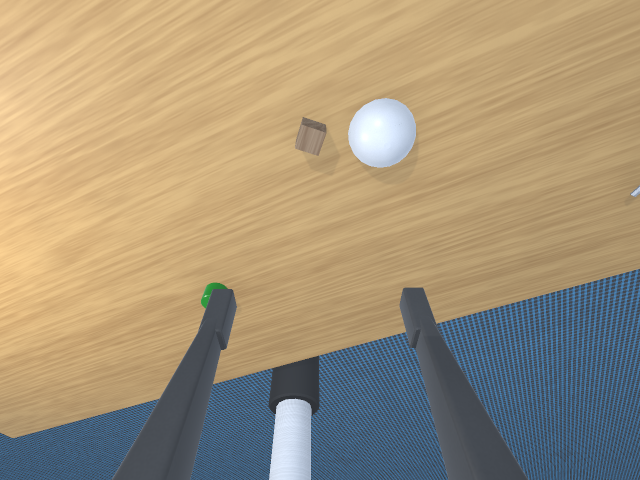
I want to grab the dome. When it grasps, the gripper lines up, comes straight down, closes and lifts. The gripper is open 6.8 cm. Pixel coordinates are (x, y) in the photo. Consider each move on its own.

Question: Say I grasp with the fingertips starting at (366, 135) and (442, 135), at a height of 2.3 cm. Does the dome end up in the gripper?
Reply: No.

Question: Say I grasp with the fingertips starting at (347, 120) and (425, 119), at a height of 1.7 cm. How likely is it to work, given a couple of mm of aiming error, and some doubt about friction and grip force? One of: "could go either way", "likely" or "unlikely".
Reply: unlikely
